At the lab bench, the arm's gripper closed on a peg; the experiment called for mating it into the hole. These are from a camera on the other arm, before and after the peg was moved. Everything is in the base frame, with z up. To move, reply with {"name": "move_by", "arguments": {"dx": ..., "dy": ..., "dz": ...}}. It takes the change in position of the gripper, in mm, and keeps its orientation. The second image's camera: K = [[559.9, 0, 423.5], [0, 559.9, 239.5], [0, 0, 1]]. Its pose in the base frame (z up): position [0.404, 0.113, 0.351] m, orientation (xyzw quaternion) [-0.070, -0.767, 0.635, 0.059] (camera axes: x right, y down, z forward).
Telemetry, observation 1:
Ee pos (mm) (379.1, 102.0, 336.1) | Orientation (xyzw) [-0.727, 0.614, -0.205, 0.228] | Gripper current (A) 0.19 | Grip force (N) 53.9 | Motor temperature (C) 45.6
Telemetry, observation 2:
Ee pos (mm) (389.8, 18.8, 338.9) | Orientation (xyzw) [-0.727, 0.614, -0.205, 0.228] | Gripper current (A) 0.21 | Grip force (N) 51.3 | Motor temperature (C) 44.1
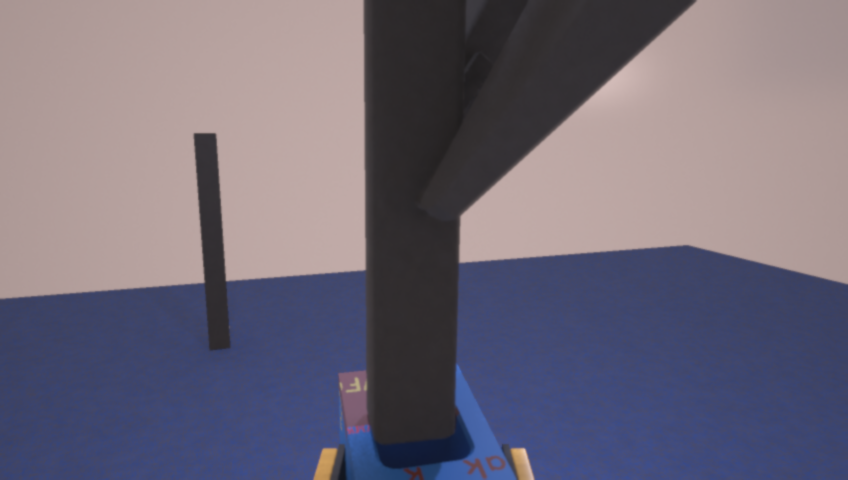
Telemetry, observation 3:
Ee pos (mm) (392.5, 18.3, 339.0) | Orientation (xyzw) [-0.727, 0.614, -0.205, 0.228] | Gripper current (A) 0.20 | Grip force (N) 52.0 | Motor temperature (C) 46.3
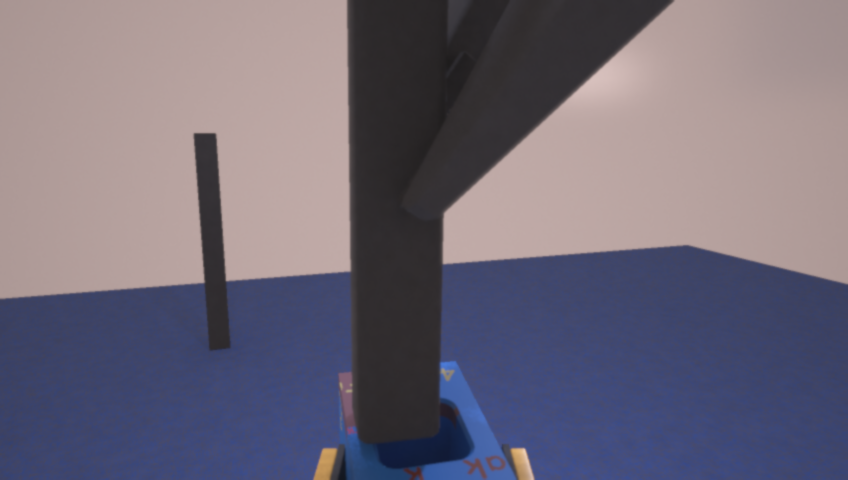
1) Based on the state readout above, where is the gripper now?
(392.5, 18.3, 339.0)

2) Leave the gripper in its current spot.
{"name": "move_by", "arguments": {"dx": 0.0, "dy": 0.0, "dz": 0.0}}

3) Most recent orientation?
[-0.727, 0.614, -0.205, 0.228]
